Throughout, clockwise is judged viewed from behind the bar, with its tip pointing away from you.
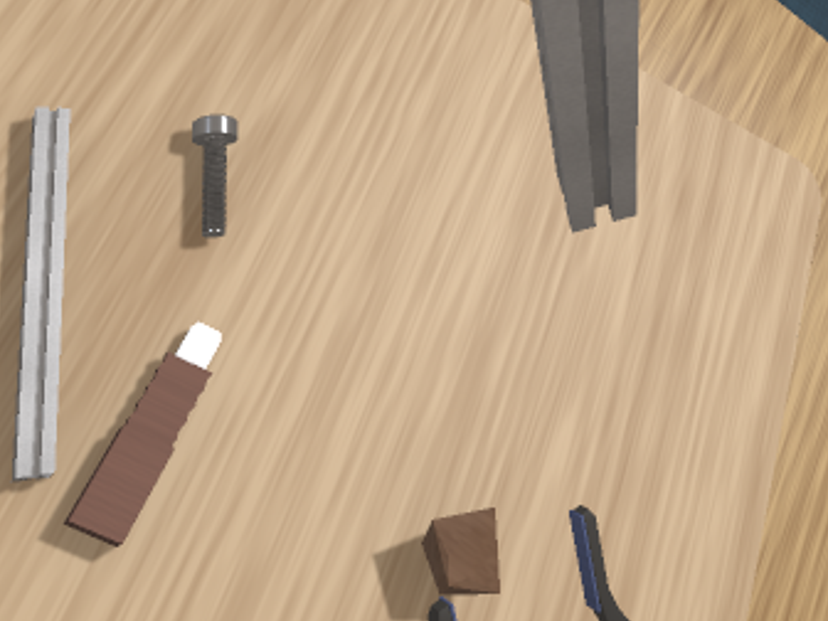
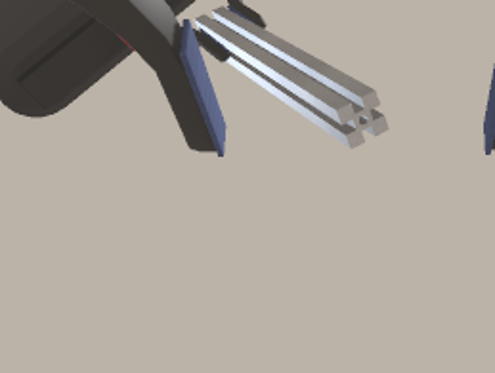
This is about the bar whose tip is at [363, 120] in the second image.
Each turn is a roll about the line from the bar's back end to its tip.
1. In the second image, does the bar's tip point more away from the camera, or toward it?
toward
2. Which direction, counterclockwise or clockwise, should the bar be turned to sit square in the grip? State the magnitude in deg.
clockwise, 15 degrees
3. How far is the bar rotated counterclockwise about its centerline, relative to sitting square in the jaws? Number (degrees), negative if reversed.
15
